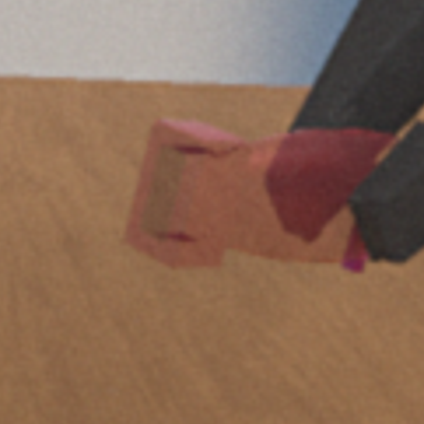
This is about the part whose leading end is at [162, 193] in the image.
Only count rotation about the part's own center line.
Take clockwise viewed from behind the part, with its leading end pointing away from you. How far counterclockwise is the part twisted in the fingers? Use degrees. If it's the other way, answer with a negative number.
7.2
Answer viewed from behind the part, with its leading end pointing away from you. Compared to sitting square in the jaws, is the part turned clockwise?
No
